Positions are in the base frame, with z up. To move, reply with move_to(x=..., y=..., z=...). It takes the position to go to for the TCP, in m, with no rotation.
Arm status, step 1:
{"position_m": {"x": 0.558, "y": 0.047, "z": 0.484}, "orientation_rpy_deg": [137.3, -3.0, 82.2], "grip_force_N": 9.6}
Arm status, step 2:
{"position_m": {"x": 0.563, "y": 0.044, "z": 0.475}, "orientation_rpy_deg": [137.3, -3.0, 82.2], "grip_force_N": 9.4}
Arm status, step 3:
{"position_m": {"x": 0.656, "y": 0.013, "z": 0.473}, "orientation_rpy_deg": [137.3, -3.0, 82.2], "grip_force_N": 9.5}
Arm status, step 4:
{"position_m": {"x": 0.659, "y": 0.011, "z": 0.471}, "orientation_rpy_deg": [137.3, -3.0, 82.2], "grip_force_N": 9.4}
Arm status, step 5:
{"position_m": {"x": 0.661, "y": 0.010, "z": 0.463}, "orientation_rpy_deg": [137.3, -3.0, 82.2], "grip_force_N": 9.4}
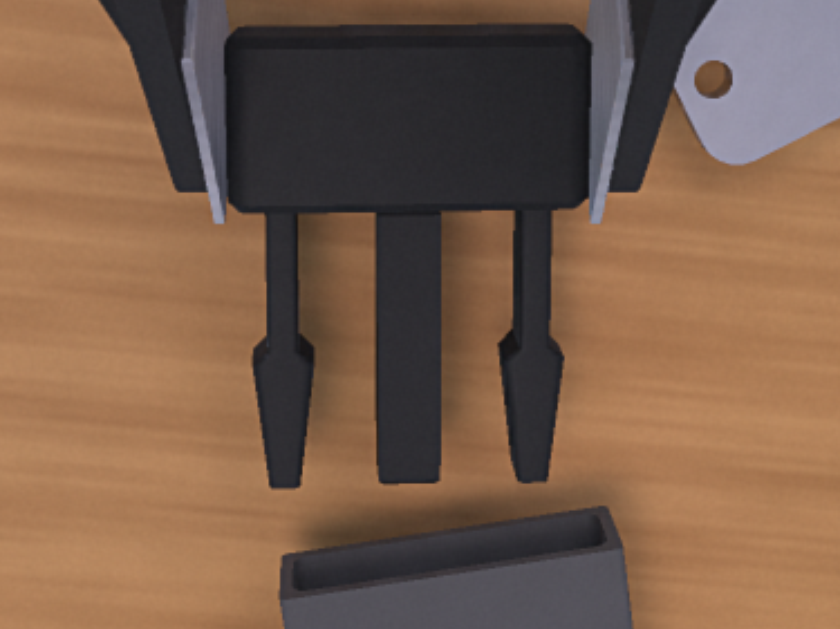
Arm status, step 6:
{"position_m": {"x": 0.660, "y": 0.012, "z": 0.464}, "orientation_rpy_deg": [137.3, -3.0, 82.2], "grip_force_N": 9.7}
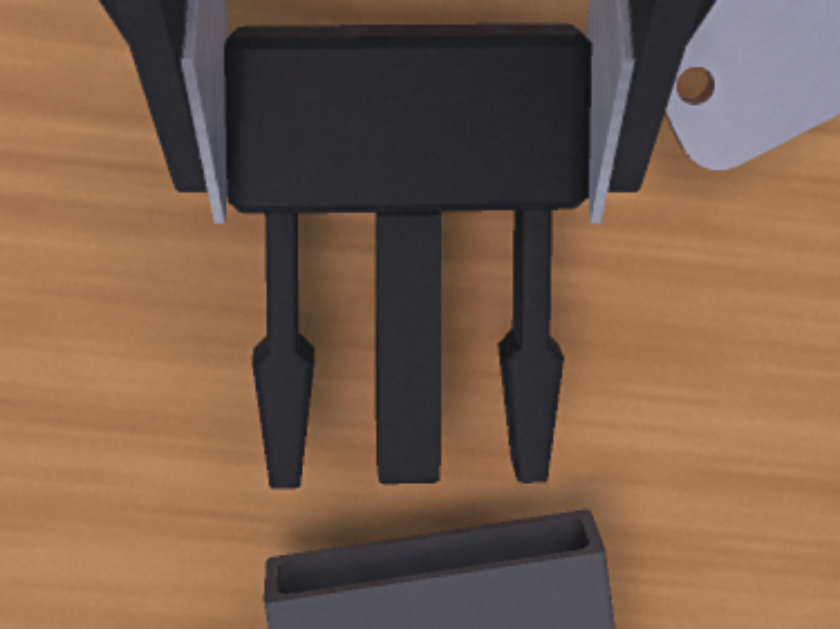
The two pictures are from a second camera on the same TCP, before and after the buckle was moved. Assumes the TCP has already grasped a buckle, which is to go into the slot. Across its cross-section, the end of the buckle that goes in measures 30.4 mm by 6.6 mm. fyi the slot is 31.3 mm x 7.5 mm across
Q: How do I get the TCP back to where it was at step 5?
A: move_to(x=0.661, y=0.010, z=0.463)

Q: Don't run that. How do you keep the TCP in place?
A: move_to(x=0.660, y=0.012, z=0.464)
